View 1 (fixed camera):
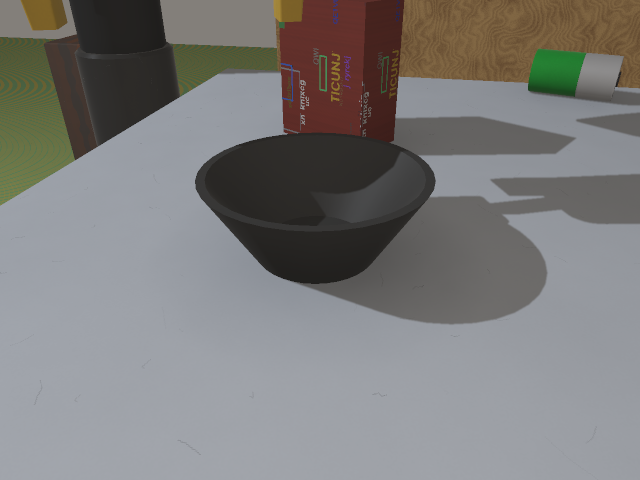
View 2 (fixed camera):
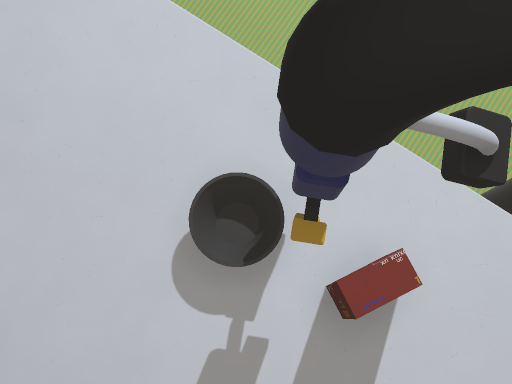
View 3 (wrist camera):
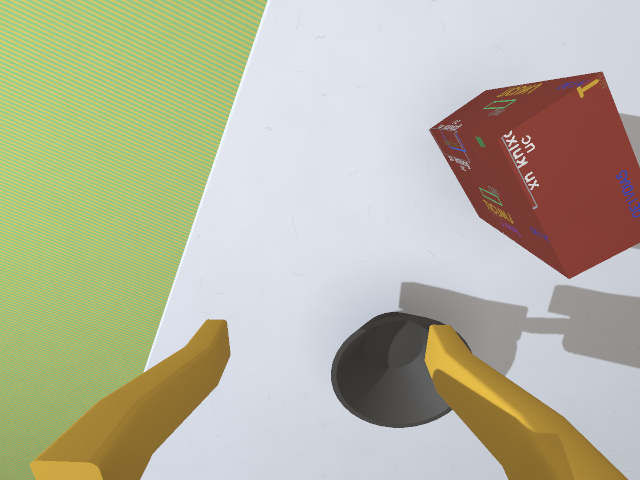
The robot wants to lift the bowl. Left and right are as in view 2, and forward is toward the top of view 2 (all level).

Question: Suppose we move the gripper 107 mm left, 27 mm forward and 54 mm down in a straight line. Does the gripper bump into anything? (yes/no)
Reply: yes
